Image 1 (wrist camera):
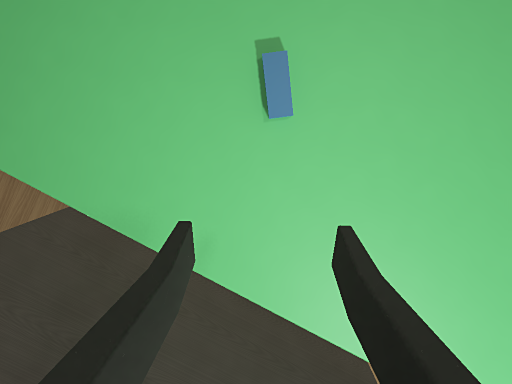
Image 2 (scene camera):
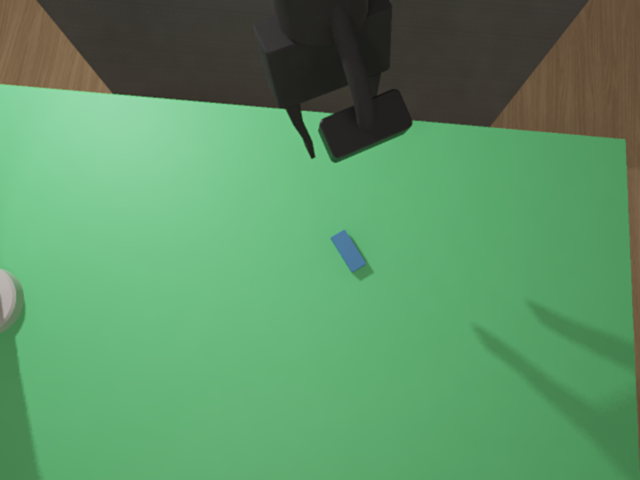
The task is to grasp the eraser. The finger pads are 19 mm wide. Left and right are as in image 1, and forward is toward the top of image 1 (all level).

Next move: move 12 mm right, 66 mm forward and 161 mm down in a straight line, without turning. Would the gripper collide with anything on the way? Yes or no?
No
